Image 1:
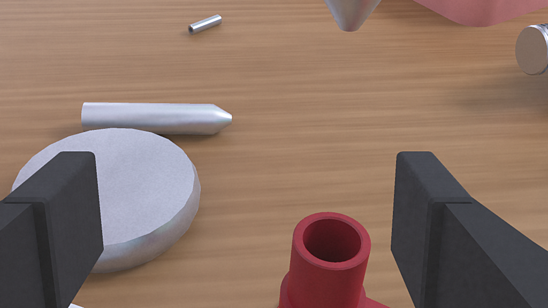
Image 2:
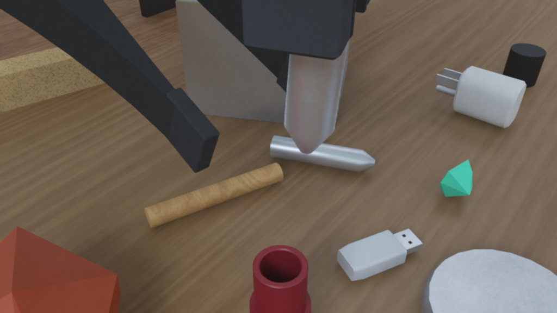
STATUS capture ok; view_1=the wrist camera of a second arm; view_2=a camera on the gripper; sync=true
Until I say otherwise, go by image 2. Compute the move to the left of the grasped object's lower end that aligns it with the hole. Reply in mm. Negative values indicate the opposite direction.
7.6

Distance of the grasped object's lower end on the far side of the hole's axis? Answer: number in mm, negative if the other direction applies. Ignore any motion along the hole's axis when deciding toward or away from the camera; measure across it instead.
-4.4

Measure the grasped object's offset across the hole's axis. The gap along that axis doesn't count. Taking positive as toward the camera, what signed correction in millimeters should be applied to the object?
-4.4 mm

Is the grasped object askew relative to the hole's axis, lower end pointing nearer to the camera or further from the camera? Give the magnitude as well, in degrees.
1° nearer
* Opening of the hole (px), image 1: (332, 238)
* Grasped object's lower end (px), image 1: (349, 27)
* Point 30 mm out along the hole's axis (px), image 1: (346, 148)
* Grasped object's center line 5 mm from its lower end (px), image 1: (350, 5)
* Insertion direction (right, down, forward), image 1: [-0.05, 0.78, 0.63]
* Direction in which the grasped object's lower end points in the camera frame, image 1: [0.00, 0.80, 0.60]
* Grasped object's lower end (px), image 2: (306, 149)
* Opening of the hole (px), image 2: (280, 264)
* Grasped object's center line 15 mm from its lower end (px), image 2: (311, 105)
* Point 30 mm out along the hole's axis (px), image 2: (280, 204)
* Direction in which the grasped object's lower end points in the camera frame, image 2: [-0.06, 0.80, 0.59]
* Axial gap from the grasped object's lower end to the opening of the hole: 56.1 mm
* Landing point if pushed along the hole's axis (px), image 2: (301, 275)
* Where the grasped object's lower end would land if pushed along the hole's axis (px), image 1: (322, 215)

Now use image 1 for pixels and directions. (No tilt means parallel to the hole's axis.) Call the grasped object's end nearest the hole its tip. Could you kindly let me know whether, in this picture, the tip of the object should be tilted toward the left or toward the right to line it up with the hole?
The tip should be tilted toward the left.

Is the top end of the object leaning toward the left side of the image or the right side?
Left side
